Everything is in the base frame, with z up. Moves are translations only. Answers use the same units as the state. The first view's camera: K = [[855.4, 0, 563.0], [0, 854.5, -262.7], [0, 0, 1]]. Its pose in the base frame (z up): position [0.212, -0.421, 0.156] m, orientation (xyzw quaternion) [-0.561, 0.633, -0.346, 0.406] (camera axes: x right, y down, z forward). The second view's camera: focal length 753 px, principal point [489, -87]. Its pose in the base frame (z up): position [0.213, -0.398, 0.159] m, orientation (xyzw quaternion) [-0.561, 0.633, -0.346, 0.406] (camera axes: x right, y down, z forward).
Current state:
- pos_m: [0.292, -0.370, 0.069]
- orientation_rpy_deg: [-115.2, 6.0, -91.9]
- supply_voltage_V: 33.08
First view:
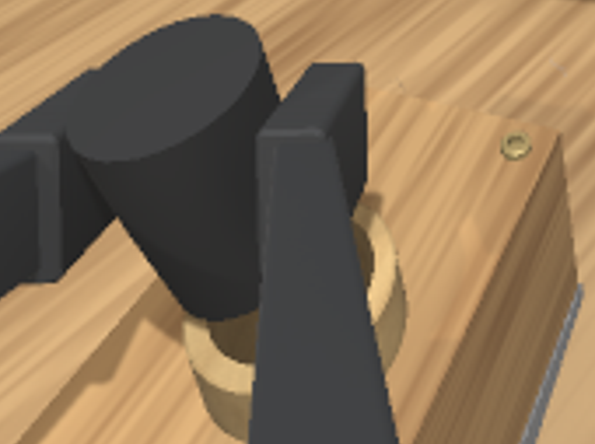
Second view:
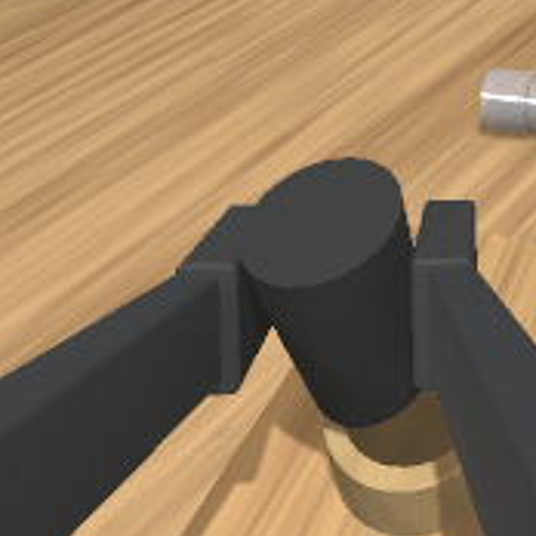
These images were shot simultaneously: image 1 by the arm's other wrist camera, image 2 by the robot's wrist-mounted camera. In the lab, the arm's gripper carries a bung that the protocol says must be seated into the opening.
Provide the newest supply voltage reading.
33.08 V
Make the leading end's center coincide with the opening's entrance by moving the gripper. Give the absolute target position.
[0.289, -0.376, 0.065]
